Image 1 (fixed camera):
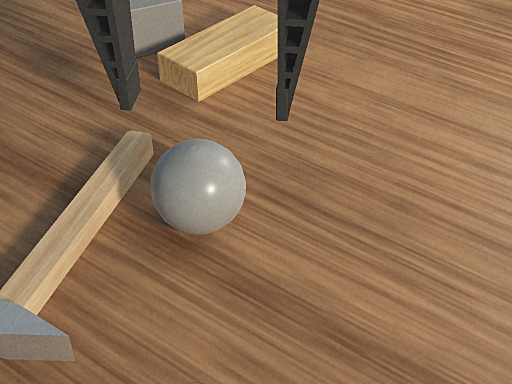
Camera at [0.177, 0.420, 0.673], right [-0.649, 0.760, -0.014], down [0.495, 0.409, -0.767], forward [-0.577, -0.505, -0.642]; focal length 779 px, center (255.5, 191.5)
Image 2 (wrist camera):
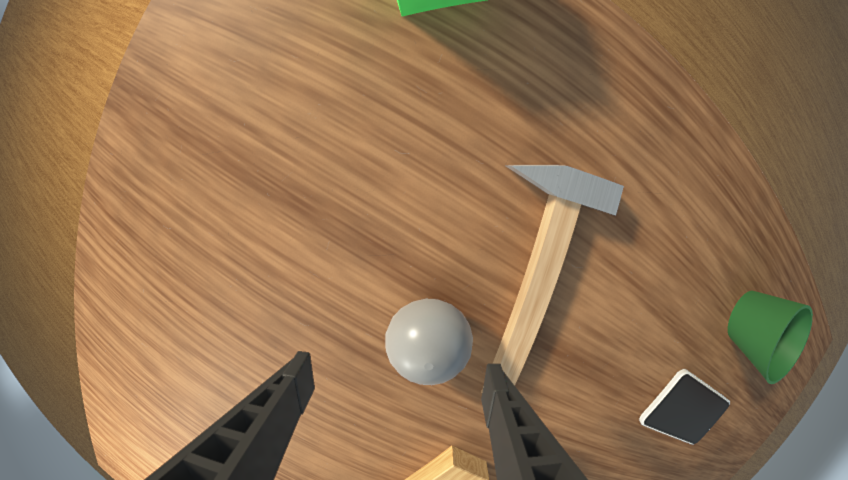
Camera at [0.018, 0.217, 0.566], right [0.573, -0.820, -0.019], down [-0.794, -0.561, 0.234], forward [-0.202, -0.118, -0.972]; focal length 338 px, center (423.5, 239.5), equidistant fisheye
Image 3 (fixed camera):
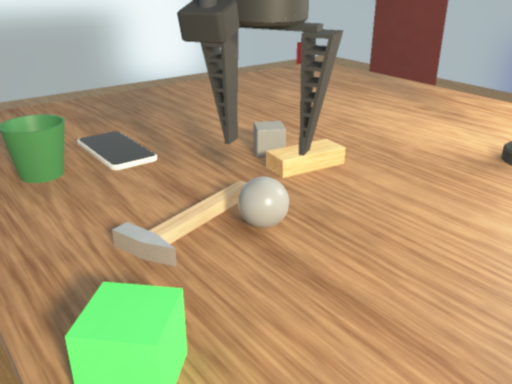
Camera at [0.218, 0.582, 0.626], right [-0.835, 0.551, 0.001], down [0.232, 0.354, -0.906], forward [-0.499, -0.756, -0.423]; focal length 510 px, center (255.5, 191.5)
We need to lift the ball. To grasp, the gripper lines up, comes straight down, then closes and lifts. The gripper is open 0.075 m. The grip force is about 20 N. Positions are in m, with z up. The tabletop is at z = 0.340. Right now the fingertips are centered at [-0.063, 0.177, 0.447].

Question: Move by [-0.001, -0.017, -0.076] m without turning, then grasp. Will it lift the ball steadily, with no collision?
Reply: Yes.

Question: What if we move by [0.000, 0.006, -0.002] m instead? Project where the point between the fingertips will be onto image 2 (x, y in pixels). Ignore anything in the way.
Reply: [384, 369]

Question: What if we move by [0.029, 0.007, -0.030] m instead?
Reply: [423, 294]

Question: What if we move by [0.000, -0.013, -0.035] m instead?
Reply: [423, 351]

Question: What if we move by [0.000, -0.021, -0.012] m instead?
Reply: [436, 385]

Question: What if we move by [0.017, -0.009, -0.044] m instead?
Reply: [436, 316]

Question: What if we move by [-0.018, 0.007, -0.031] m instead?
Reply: [372, 358]

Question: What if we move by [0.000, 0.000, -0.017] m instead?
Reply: [400, 358]

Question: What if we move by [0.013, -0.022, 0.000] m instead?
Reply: [457, 383]
